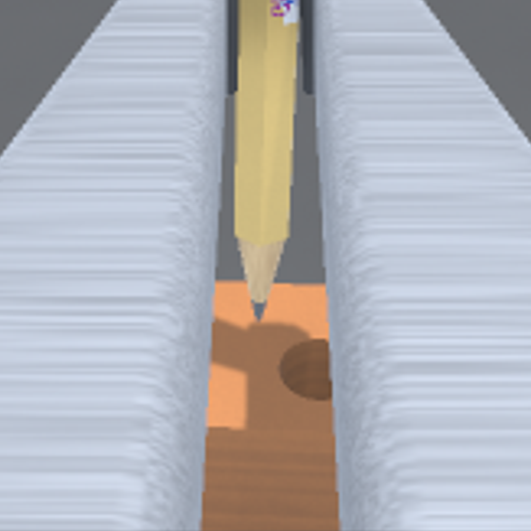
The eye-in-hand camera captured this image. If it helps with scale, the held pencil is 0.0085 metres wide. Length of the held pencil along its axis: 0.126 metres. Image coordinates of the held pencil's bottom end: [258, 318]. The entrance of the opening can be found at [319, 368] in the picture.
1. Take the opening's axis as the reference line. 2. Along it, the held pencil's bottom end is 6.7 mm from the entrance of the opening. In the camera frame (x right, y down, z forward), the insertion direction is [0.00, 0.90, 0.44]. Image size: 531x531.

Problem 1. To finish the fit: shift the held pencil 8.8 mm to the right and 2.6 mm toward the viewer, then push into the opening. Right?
Yes. It's already straight, so go ahead.

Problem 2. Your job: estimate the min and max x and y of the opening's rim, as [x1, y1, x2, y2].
[279, 339, 360, 400]

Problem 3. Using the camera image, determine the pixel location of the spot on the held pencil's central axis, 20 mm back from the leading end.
[262, 206]

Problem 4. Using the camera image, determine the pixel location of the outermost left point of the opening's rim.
[278, 368]

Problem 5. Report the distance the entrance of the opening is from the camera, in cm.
19.5 cm

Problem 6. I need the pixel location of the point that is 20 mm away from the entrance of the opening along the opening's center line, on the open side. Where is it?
[322, 259]

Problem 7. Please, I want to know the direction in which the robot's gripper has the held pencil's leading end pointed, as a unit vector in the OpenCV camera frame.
[-0.03, 0.90, 0.44]

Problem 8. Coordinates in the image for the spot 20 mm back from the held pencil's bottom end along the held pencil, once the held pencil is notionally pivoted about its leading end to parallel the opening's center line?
[258, 206]

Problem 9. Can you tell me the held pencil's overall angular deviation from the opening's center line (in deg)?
2
